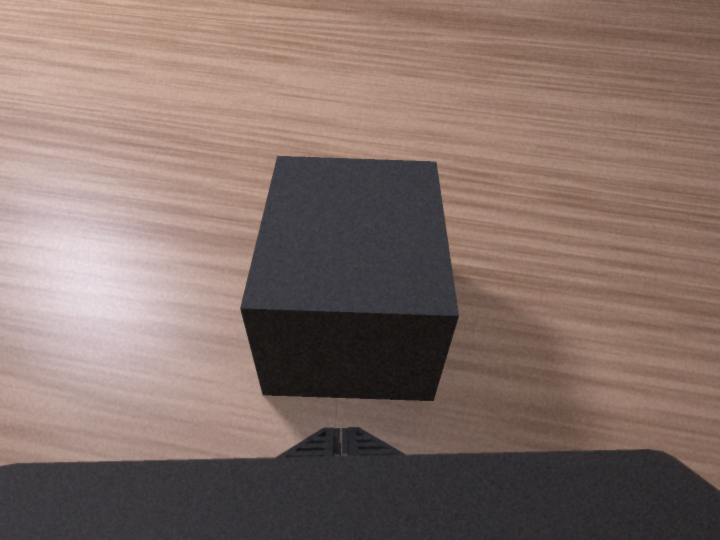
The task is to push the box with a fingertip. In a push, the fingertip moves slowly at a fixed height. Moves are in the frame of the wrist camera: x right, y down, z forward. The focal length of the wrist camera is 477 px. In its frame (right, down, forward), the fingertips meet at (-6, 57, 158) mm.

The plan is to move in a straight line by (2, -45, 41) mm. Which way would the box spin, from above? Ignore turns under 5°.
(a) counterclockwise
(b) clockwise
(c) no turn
c

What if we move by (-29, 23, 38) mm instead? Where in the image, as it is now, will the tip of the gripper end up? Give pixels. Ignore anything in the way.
(274, 464)

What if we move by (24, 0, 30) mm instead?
(405, 415)

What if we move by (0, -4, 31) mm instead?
(344, 404)

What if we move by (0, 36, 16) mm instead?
(342, 524)

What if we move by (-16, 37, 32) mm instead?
(303, 504)

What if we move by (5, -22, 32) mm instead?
(357, 358)
